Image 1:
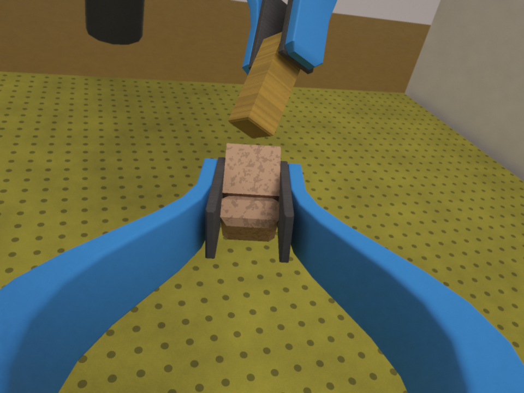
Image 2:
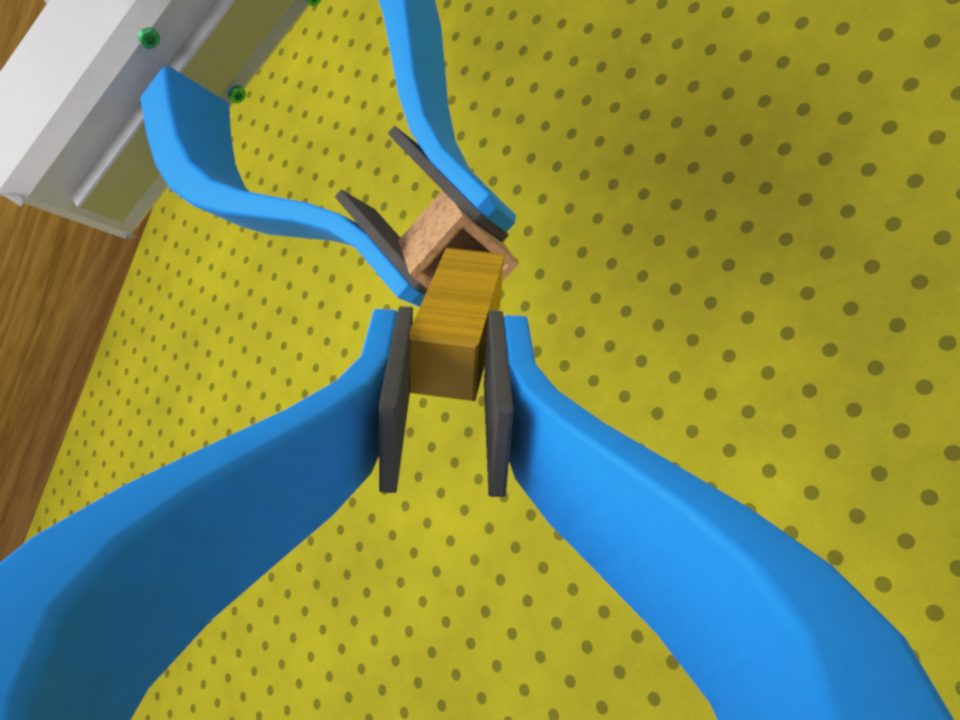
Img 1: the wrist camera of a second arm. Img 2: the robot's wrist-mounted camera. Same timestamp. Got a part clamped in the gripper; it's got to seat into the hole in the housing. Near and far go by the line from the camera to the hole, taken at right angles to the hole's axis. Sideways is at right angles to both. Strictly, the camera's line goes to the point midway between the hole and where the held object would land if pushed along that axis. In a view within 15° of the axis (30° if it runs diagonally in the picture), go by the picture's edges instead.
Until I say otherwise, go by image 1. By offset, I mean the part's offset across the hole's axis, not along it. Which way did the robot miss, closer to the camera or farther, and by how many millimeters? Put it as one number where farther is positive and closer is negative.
-1 mm

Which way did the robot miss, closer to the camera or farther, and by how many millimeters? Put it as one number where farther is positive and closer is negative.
-1 mm

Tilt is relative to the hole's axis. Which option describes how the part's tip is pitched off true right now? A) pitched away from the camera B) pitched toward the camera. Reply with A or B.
A

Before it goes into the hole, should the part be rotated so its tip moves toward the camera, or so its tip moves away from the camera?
It should be rotated so its tip moves toward the camera.

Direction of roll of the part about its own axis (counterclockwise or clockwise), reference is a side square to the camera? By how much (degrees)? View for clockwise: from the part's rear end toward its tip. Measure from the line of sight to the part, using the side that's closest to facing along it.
Counterclockwise, 31 deg

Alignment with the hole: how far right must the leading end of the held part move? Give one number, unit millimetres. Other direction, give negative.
1

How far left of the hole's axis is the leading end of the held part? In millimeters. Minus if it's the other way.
1

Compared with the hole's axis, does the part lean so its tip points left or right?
Left

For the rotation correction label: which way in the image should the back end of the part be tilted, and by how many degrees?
Left, 18°
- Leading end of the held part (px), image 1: (250, 129)
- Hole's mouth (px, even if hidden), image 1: (253, 157)
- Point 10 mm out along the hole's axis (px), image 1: (254, 129)
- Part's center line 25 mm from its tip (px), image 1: (278, 61)
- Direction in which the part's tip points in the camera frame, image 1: [-0.36, 0.90, -0.23]
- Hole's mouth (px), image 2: (464, 269)
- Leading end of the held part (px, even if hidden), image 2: (474, 276)
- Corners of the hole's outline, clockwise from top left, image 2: (463, 228), (505, 265), (466, 307), (423, 273)
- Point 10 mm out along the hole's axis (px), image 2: (474, 287)
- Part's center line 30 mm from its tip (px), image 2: (443, 364)
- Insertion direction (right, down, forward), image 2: [-0.19, -0.44, 0.88]
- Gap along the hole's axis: 9 mm
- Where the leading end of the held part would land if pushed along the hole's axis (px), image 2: (465, 260)
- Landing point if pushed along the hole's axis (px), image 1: (248, 155)

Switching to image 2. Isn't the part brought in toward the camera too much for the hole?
Yes

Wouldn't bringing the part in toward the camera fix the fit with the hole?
No

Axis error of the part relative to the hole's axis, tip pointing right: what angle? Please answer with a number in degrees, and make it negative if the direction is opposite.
20

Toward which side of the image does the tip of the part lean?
Right
